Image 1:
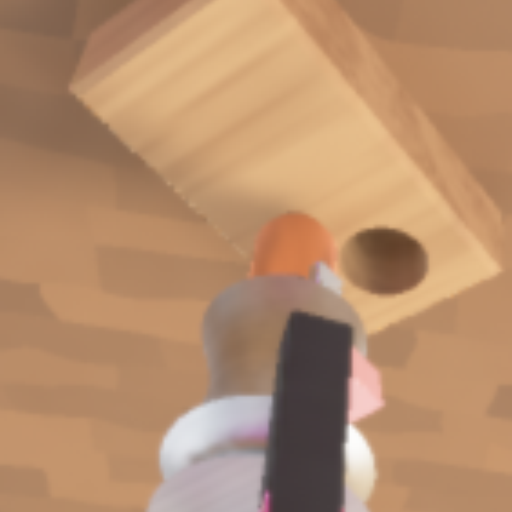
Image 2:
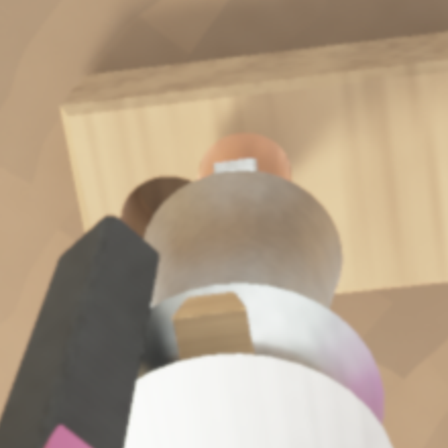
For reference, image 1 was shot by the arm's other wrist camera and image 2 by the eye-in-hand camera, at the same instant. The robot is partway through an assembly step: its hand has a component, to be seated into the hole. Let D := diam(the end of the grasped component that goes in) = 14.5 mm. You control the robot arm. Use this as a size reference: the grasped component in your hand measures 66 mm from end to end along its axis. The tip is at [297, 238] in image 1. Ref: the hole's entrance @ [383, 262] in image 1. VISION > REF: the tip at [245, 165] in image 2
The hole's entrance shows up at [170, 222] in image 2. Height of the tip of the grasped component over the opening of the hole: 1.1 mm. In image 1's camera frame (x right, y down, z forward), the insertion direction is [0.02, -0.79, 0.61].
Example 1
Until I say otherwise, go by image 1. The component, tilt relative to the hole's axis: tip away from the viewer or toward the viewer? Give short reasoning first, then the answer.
If it were straight, the component would be seen about 41° from end-on
It's seen about 36° from end-on
Its back end leans 41 - 36 = 5° toward the viewer, so its tip points away from the viewer
=> Away
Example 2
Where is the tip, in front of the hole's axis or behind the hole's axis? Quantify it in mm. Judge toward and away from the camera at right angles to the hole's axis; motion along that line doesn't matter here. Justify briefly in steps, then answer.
Image 1: tip at [297, 238], hole at [383, 262]
Image 2: tip at [245, 165], hole at [170, 222]
Let g be the gap along the axis, d the offset away from image 1's camera, and s the offset to the right in image 1
s ≈ -15.9 mm
In image 1 it looks -2.7 mm out along the axis: 0.67 g + 0.74 d + 0.05 s = -2.7
In image 2 it looks 8.3 mm across the axis (right is positive): -0.95 d - 0.3 s = 8.3
Solving: g = 1.3 mm, d = -3.7 mm
=> 3.7 mm in front
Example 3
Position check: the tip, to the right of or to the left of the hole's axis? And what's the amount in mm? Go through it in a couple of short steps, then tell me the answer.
Tip at [297, 238], hole at [383, 262]
Gap along the axis ≈ 1.1 mm
Pushed straight in, it lands at [298, 234]
Its miss has a component of 88.6 px to the left
Scale that way ≈ 5.58 px/mm
Offset = 88.6 / 5.58 = 15.9 mm
=> 15.9 mm left
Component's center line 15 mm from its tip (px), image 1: [290, 291]
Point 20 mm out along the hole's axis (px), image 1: [377, 341]
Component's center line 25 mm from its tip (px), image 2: [242, 250]
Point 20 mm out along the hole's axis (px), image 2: [149, 285]
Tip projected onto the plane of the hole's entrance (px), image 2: [245, 162]
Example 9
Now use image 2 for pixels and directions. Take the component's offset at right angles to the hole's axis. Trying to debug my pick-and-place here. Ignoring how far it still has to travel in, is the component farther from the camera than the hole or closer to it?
Closer
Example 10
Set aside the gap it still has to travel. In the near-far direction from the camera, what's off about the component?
It's too near the camera.
